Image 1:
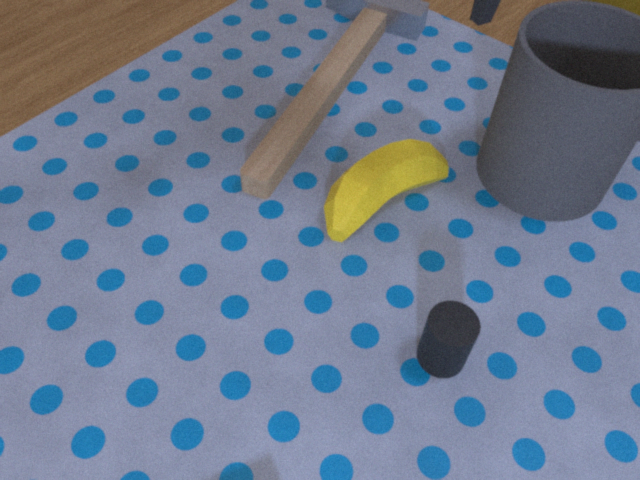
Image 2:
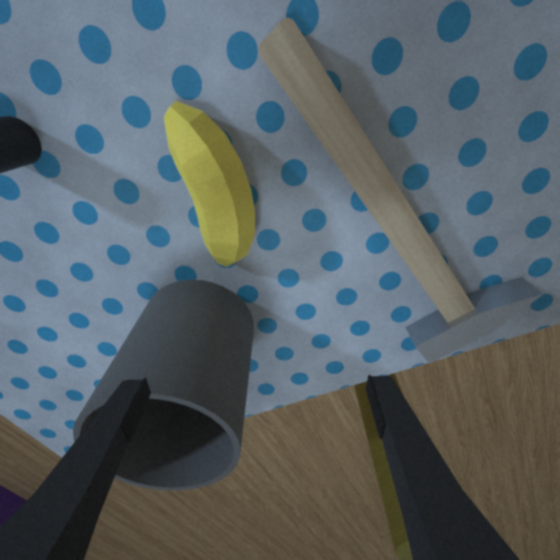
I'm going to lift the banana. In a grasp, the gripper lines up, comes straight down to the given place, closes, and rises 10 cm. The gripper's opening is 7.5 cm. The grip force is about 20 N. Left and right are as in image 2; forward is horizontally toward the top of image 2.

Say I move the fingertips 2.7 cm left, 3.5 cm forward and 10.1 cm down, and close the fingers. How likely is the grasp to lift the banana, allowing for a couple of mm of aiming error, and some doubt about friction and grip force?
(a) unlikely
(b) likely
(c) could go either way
c
